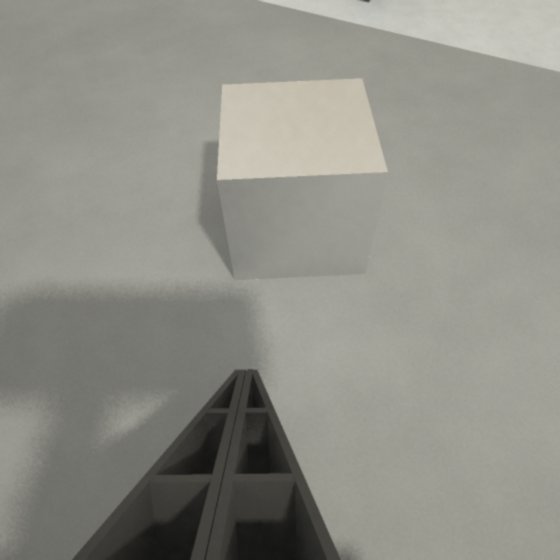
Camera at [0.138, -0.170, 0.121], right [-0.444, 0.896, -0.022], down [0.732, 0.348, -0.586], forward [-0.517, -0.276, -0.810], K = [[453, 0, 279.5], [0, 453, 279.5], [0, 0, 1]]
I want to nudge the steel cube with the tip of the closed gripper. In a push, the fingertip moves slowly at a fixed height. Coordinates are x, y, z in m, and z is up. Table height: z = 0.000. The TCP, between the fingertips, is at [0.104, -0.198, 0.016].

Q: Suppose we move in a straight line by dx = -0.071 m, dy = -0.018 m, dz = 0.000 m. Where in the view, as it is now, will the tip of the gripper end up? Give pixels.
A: [300, 187]

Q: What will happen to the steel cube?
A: It slides along with almost no turn.
